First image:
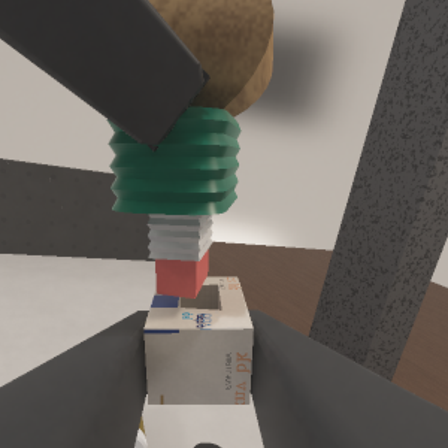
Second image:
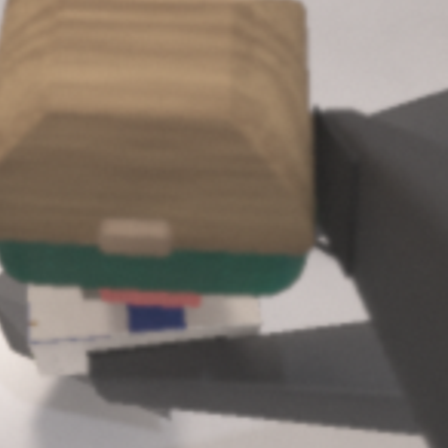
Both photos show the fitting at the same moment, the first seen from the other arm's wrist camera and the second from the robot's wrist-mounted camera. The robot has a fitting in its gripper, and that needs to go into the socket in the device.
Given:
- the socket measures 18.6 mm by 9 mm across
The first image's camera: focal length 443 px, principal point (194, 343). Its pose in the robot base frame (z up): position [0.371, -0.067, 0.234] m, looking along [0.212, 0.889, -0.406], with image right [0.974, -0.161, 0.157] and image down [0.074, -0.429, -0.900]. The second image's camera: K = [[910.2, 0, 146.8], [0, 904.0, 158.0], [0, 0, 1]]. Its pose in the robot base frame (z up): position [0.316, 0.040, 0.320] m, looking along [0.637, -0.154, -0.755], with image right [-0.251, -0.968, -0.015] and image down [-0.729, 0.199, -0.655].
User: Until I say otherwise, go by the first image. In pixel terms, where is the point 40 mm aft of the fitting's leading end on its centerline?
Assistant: (184, 66)

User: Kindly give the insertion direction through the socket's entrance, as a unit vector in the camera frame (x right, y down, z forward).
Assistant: [0.01, 0.91, 0.41]

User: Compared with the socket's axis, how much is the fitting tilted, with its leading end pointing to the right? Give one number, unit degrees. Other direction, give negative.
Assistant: -1

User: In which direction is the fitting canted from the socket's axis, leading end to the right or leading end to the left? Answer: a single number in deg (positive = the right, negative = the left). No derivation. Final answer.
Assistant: -1

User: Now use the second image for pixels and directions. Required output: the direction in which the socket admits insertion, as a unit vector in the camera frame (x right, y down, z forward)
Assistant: [0.01, 0.52, 0.85]

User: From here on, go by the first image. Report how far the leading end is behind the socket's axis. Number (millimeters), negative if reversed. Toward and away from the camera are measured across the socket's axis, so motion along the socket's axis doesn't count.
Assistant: -3

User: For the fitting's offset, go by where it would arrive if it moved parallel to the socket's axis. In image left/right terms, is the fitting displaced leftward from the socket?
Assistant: Yes

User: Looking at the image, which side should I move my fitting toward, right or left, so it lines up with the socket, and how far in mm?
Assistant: Right, 4 mm

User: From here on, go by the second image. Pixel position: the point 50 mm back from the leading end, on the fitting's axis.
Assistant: (144, 70)

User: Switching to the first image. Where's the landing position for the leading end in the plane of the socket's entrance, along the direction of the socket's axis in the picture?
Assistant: (183, 300)

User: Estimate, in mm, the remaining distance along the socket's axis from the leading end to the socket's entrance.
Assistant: 3 mm

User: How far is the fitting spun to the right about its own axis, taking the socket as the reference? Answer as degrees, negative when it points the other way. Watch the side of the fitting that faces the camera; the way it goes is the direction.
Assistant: -9

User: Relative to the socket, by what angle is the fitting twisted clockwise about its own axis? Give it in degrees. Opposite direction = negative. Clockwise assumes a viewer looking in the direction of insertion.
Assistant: 9

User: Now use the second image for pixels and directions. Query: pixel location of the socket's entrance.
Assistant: (130, 269)

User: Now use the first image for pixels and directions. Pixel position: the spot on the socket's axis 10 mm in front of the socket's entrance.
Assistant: (199, 251)

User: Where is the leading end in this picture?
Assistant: (183, 285)

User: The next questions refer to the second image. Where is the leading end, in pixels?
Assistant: (152, 280)

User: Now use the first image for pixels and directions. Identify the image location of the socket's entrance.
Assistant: (199, 296)

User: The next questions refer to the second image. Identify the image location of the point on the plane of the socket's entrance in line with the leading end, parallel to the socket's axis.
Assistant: (152, 289)

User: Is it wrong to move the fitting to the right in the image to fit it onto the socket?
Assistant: Yes

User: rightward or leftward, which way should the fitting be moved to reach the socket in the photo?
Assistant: leftward
